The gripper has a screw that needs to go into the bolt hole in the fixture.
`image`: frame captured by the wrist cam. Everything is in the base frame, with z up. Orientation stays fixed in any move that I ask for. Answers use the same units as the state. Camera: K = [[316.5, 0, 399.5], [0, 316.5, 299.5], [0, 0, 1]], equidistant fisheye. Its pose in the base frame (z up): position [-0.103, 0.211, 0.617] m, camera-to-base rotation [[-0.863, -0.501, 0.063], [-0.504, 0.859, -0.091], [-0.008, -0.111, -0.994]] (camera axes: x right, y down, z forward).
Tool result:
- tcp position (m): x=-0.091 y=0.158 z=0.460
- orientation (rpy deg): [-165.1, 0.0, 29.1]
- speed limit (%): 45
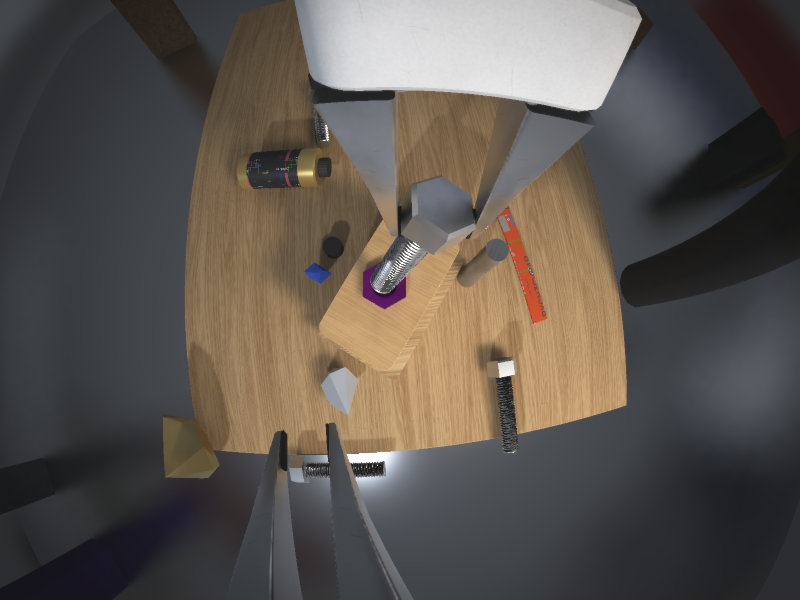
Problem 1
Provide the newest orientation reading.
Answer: [-165.1, 0.0, 29.1]
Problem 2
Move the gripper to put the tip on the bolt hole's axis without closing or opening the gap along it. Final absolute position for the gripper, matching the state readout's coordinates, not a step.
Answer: x=-0.090 y=0.157 z=0.460
